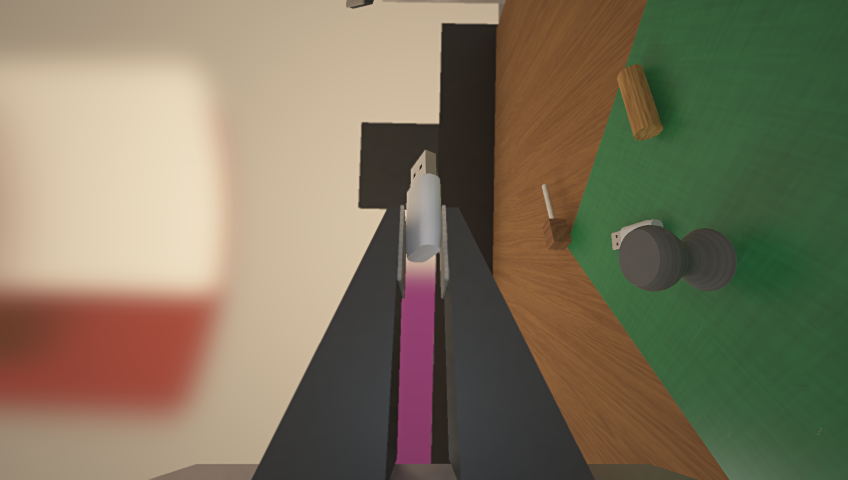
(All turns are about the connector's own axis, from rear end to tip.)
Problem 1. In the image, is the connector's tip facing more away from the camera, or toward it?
Away
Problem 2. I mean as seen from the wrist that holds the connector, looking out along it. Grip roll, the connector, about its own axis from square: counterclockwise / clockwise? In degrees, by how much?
Clockwise, 28°
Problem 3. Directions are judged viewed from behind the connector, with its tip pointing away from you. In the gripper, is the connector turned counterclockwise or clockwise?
Clockwise
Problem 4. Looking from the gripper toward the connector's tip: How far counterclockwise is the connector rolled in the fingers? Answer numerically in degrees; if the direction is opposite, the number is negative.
-28
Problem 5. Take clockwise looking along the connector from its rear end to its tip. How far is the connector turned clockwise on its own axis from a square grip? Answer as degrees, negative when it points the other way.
28
